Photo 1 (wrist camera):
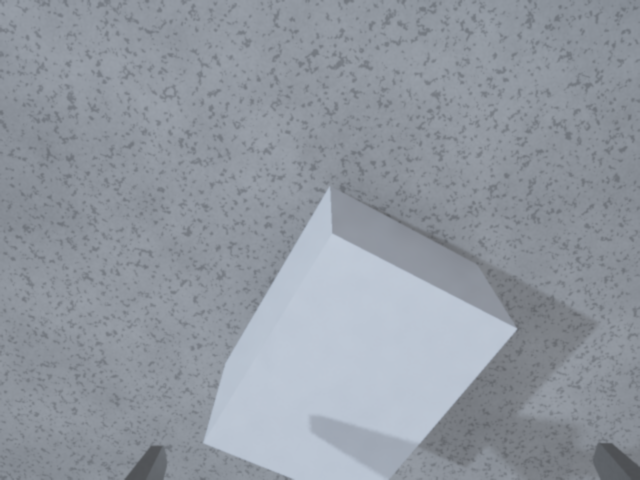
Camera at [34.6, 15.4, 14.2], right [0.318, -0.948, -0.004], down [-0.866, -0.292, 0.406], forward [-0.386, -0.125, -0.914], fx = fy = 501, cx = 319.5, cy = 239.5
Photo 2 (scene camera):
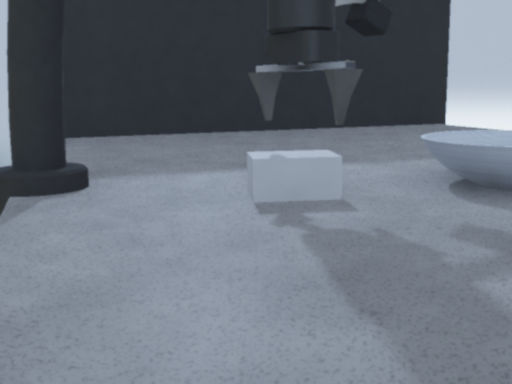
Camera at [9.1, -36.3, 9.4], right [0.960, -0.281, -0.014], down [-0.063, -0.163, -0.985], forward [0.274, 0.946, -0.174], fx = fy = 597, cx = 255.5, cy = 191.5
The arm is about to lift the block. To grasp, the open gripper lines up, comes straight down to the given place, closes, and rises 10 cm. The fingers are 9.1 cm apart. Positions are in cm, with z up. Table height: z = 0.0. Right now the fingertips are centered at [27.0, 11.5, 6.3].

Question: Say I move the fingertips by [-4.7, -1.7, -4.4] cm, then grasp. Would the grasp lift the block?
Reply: No.
